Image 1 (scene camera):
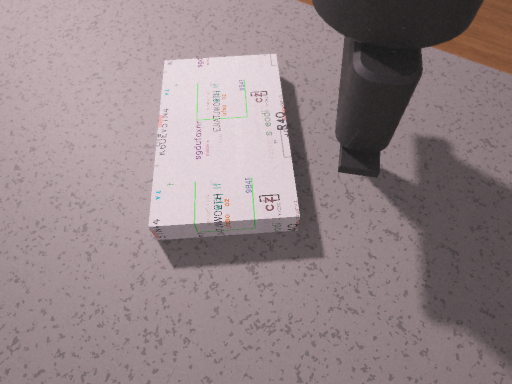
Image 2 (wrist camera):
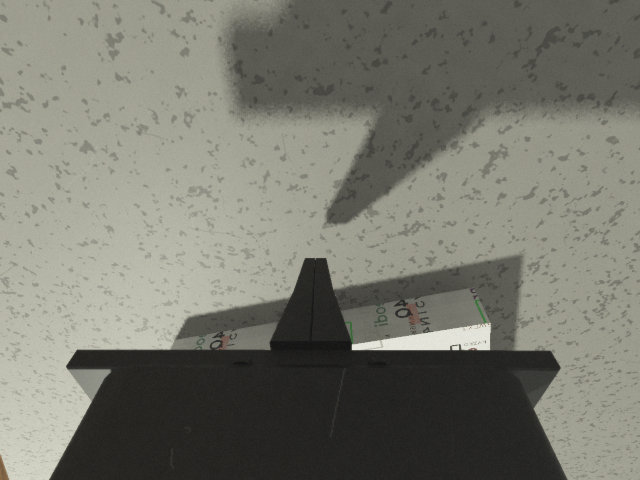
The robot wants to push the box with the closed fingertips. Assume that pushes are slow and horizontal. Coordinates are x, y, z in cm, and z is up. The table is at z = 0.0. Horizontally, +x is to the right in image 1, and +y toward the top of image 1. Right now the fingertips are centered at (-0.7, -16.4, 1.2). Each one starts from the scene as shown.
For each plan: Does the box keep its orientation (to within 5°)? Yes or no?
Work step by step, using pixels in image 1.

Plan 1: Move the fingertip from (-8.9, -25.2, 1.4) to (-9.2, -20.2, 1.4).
Center of mass: (223, 135)
Path: (228, 256) to (226, 185)
Looking along the push, its line passes 0.2 cm right of the center of mass.
That leaves almost no lever to turn it.
Answer: Yes

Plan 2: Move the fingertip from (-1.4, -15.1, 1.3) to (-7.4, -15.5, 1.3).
Center of mass: (223, 135)
Path: (334, 126) to (254, 131)
The line of the push goes through the center of mass.
That leaves almost no lever to turn it.
Answer: Yes

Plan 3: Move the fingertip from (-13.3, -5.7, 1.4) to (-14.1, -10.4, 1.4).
Center of mass: (223, 135)
Path: (186, 46) to (172, 83)
Looking along the push, its line passes 5.1 cm right of the center of mass.
Pushing on the right turns it counterclockwise.
Answer: No

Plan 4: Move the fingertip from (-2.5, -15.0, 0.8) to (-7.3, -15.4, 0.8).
Center of mass: (223, 135)
Path: (318, 130) to (255, 134)
Looking along the push, its line passes 0.1 cm right of the center of mass.
That leaves almost no lever to turn it.
Answer: Yes

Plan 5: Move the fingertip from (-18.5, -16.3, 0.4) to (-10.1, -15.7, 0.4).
Center of mass: (223, 135)
Path: (106, 149) to (219, 142)
Looking along the push, its line passes 0.1 cm right of the center of mass.
That leaves almost no lever to turn it.
Answer: Yes
